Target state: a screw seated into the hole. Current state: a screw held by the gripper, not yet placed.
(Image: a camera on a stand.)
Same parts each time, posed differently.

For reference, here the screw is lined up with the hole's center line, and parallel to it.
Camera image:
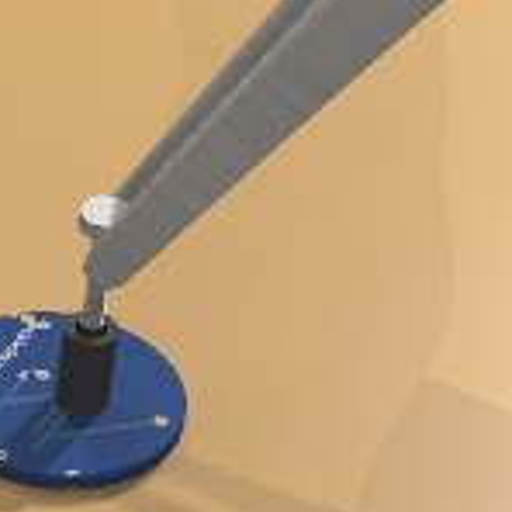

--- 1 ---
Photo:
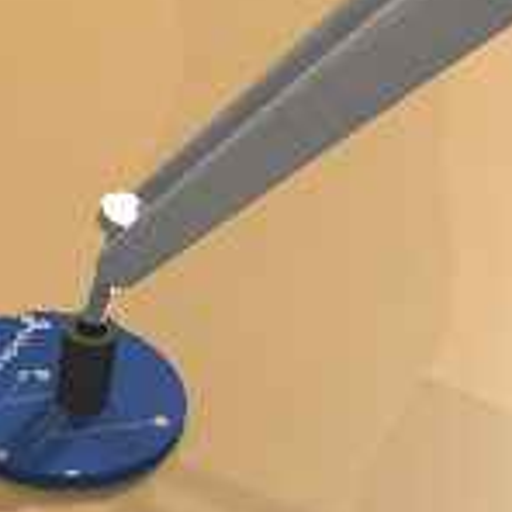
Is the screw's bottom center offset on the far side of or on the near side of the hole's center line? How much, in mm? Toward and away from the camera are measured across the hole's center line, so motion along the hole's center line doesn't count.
2 mm to the near side
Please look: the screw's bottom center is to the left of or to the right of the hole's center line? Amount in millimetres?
0 mm
